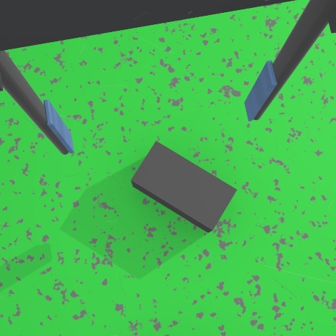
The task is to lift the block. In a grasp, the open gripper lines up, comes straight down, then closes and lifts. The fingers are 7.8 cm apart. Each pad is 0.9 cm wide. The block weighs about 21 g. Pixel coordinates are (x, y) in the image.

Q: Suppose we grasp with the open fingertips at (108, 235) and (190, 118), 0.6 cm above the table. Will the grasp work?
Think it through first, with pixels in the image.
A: Way in: clear.
The fingers overlap it by 1.4 cm from their tips.
Width at the pads: 2.4 cm
Once gripped, the pads press on it about 5° from head-on.
Weight: about 21 g
Center of mass: (182, 188), 1.8 cm horizontally from the middle of where it's gripped
The pads can hold that.
Answer: Yes.
